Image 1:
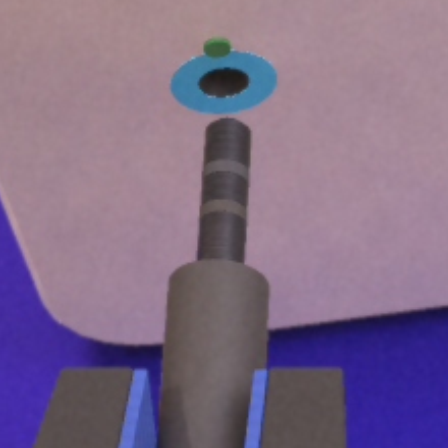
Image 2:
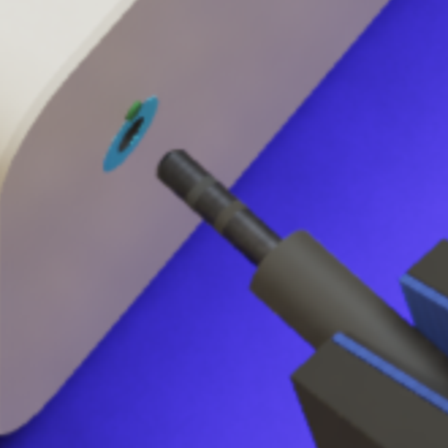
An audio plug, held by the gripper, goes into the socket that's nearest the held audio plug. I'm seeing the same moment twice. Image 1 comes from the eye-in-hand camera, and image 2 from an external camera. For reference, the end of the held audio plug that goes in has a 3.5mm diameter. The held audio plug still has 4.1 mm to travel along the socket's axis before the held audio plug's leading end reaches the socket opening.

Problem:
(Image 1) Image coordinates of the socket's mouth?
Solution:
(223, 82)
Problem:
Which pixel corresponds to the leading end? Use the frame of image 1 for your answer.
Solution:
(228, 127)
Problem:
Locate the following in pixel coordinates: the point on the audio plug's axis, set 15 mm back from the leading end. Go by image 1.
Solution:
(218, 298)
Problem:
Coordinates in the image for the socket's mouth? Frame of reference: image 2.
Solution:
(130, 134)
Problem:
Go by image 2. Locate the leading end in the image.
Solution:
(166, 160)
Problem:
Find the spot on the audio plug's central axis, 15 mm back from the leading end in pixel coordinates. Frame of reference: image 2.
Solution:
(286, 268)
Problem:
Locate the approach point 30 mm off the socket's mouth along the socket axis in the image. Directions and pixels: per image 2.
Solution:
(405, 326)
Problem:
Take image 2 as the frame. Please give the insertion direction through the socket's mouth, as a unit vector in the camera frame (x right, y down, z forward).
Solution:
[-0.78, -0.54, 0.32]
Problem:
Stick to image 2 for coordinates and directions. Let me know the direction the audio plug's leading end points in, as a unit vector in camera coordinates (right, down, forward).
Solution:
[-0.67, -0.62, 0.41]
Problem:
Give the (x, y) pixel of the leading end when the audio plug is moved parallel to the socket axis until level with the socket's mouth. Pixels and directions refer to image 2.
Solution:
(130, 135)
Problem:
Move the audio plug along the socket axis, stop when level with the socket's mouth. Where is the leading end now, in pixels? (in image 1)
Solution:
(223, 82)
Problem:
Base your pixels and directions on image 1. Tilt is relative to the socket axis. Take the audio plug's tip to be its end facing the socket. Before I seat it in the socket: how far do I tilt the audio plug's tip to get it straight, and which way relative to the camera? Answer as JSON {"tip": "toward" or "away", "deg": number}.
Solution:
{"tip": "toward", "deg": 3}
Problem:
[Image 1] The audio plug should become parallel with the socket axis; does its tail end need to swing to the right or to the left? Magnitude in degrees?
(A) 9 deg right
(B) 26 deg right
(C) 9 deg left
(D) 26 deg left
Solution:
A
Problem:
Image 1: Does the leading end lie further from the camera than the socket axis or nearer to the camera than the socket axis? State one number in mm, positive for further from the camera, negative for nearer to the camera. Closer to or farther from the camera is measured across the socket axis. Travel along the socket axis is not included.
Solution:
0.0
